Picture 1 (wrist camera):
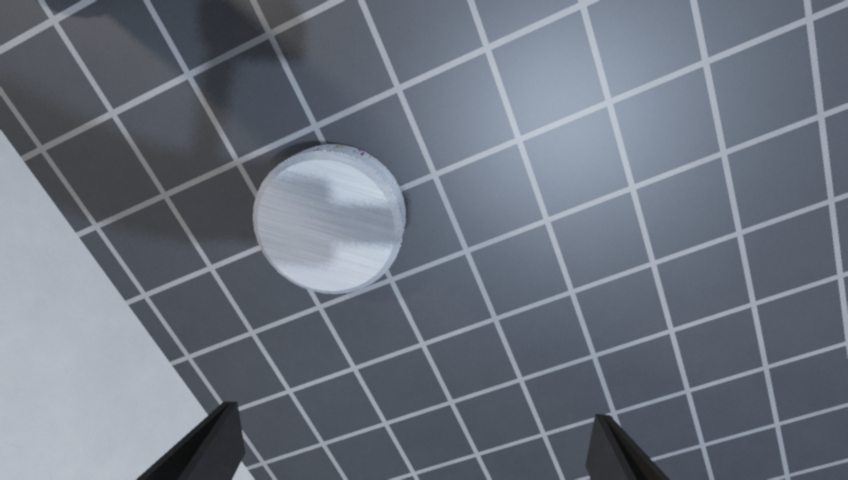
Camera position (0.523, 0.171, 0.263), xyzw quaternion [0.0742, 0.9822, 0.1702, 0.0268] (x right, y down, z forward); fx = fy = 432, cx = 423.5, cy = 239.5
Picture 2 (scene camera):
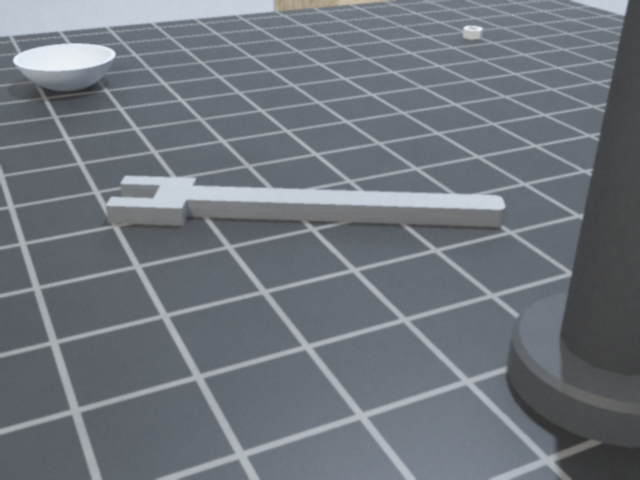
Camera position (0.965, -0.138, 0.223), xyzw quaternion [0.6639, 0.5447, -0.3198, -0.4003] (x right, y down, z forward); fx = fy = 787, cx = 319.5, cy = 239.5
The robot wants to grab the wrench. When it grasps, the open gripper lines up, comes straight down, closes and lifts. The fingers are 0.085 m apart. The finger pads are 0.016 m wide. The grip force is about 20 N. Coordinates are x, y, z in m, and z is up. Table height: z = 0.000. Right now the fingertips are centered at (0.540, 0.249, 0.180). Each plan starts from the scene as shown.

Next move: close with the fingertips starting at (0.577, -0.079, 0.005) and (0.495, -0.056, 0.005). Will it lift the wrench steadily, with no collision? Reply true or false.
true

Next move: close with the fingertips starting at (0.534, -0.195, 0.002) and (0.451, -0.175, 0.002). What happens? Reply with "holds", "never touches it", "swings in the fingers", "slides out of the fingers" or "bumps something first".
never touches it

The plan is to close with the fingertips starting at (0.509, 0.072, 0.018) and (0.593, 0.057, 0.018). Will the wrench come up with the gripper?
No

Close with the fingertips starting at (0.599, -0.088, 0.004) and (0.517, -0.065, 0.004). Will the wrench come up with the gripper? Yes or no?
No

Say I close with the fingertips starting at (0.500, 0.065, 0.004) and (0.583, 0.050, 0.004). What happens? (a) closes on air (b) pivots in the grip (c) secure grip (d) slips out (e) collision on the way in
b

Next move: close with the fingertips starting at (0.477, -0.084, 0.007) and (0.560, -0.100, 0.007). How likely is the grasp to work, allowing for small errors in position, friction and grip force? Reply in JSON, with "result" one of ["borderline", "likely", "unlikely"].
{"result": "likely"}

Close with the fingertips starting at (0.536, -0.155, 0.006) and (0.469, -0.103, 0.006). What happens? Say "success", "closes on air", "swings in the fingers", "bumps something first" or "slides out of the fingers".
swings in the fingers

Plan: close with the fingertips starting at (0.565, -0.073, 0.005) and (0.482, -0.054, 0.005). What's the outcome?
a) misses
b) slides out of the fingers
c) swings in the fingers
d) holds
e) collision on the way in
d
